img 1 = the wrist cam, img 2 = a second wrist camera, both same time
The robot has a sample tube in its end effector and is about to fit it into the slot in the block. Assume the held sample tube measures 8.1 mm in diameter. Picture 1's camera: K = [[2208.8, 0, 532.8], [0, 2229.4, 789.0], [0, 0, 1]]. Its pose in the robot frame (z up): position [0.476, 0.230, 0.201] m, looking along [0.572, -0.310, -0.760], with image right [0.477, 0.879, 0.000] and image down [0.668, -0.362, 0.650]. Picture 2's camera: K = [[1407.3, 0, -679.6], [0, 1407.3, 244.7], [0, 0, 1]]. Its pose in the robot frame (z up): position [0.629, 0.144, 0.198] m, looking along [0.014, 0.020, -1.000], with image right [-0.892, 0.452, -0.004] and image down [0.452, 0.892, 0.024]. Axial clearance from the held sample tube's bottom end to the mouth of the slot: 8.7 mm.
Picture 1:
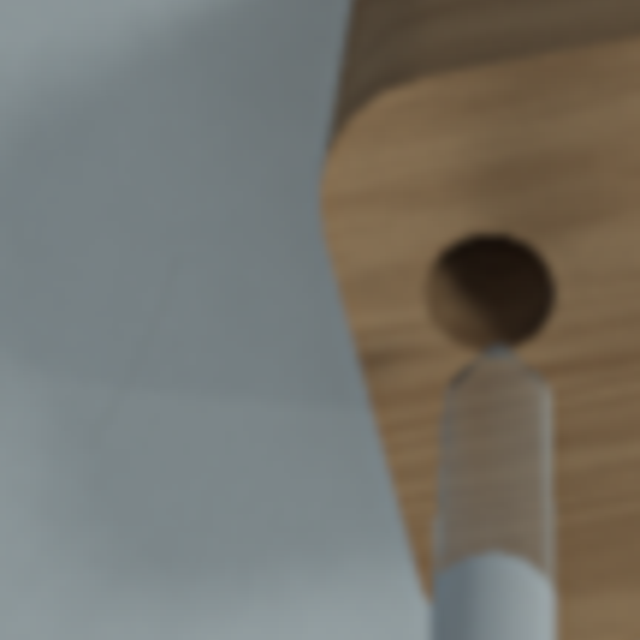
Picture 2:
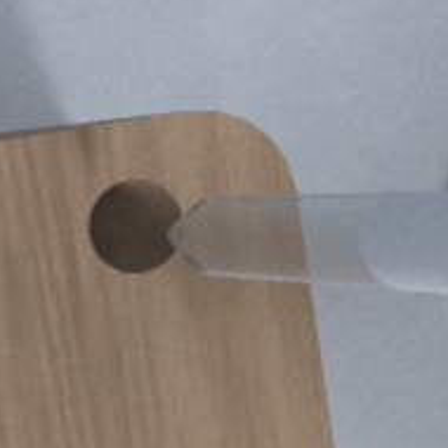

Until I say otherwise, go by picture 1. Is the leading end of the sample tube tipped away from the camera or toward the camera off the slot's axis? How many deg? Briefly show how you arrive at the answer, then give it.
If it were straight, the sample tube would be seen about 30° from end-on
It's seen about 30° from end-on
Its back end leans 30 - 30 = 0°
Answer: 0 degrees
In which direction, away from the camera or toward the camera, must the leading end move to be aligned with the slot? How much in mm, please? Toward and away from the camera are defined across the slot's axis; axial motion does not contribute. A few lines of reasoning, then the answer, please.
Picture 1: leading end at (498, 356), slot at (490, 293)
Picture 2: leading end at (176, 234), slot at (135, 226)
Let g be the gap along the axis, d the offset away from picture 1's camera, and s the offset to the right in picture 1
s ≈ 0.8 mm
In picture 1 it looks 4.7 mm out along the axis: 0.47 g + 0.88 d = 4.7
In picture 2 it looks 3.7 mm out along the axis: 0.5 g - 0.87 d - 0.04 s = 3.7
Solving: g = 8.7 mm, d = 0.7 mm
Answer: 0.7 mm toward
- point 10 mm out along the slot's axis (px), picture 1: (488, 357)
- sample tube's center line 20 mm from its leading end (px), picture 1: (495, 501)
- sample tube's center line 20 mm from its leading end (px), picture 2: (307, 238)
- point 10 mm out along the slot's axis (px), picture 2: (190, 227)
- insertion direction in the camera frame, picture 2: [0.00, -0.02, 1.00]
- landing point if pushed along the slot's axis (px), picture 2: (129, 233)
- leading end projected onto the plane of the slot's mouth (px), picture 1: (499, 301)
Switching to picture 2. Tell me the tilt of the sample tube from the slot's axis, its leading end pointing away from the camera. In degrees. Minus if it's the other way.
0
